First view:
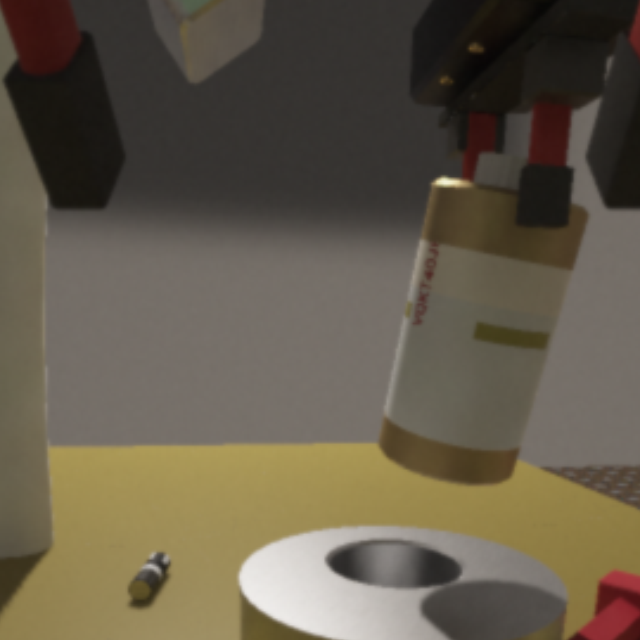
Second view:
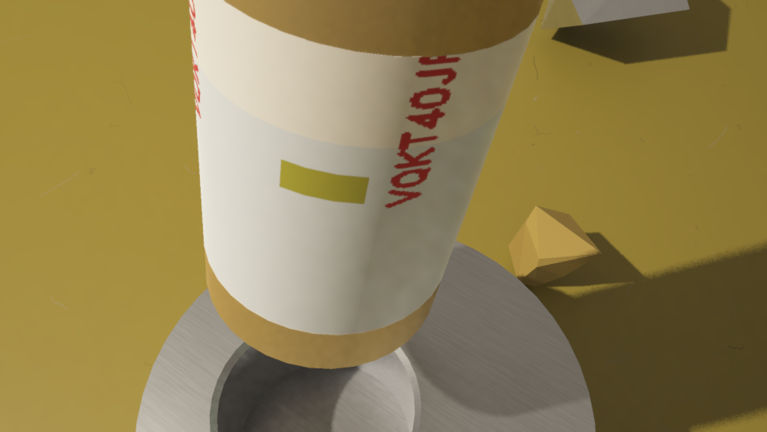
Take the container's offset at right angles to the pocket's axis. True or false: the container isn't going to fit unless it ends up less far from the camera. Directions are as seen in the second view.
True

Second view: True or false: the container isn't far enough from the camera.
False

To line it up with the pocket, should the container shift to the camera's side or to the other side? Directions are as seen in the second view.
the camera's side

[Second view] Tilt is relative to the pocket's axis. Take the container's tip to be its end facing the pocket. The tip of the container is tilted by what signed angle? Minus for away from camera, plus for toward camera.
+5°

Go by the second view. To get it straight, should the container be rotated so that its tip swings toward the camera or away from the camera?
Away from the camera

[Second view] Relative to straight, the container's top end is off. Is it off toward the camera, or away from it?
away

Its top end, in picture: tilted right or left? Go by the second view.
right

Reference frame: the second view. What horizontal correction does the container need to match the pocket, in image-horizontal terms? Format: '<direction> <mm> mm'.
left 9.0 mm
